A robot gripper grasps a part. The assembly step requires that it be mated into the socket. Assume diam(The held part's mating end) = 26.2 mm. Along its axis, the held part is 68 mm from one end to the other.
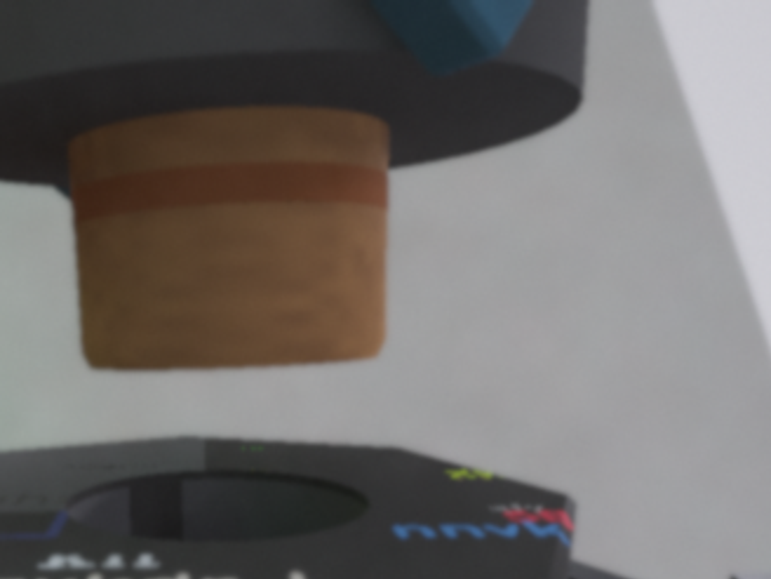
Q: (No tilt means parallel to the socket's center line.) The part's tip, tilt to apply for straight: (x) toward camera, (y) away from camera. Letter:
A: y

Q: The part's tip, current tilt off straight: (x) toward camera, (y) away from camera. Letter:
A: x

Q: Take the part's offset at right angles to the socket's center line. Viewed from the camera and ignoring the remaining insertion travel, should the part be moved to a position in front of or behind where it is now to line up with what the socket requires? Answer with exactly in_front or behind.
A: in_front

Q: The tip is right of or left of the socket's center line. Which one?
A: right

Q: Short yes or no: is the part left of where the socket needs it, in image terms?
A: No

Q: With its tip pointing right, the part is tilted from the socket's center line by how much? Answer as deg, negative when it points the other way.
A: 1

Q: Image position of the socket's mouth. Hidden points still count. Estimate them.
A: [215, 500]

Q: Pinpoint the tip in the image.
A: [232, 361]

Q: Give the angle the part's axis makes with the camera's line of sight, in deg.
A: 87°

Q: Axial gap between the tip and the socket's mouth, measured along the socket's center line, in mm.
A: 12 mm

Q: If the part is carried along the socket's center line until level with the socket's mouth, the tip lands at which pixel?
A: [232, 495]
